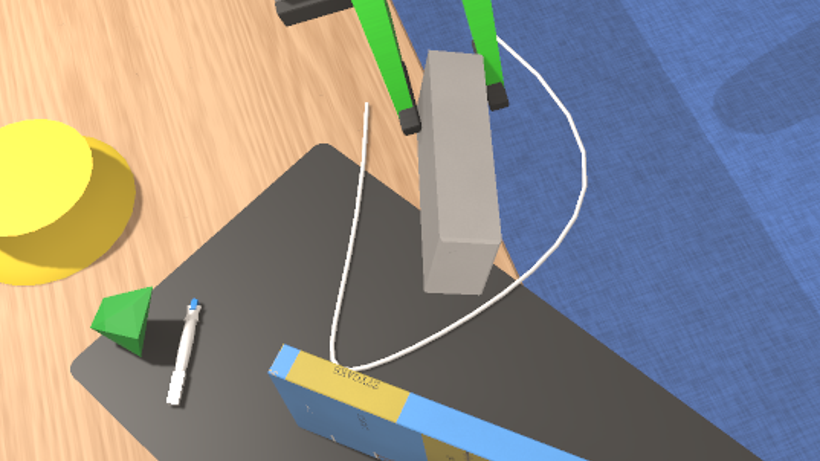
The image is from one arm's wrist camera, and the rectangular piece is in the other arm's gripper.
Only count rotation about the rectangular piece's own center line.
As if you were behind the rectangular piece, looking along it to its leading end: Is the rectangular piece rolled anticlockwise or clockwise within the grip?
Anticlockwise
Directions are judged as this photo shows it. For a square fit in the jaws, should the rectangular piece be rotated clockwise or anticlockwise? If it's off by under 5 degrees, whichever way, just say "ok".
Anticlockwise
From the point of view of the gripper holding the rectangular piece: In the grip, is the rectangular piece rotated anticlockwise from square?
Yes
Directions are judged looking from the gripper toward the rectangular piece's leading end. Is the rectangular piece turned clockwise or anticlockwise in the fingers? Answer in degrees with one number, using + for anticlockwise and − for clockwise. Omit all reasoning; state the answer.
22
